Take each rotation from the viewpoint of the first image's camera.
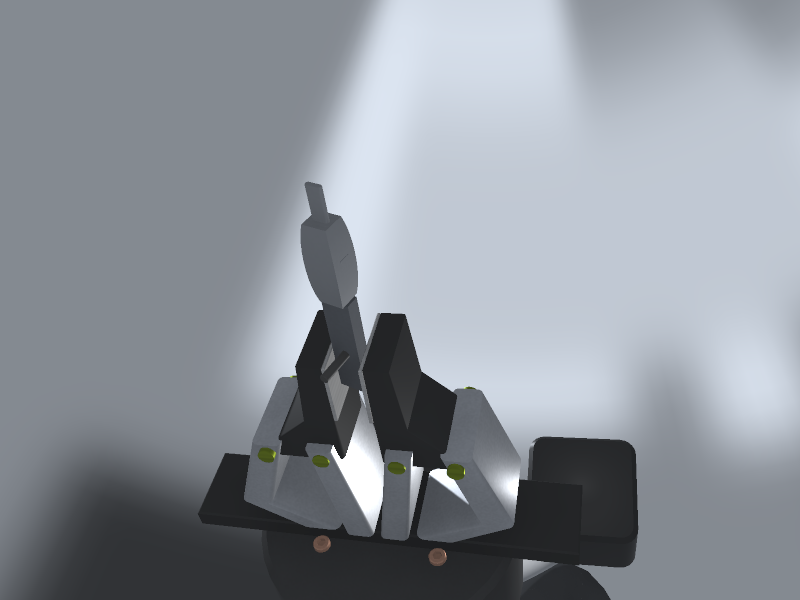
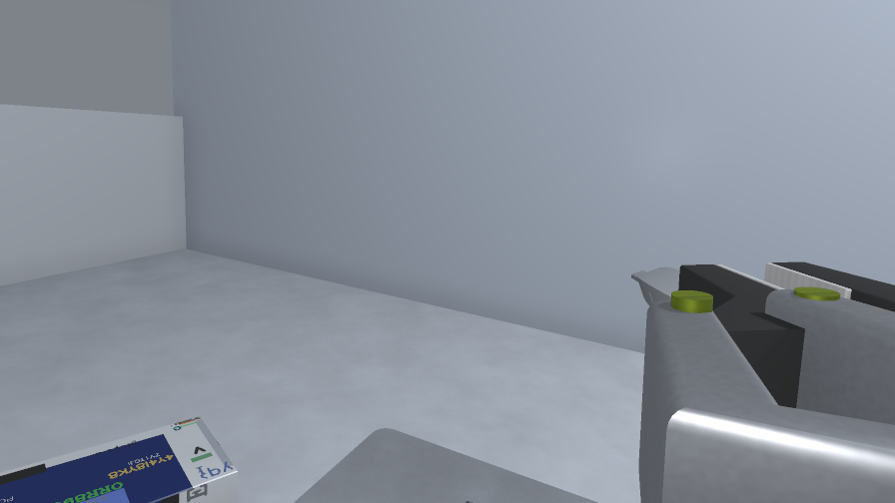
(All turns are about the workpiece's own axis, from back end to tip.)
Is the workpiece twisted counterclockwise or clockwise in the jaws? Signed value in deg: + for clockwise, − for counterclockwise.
20.0
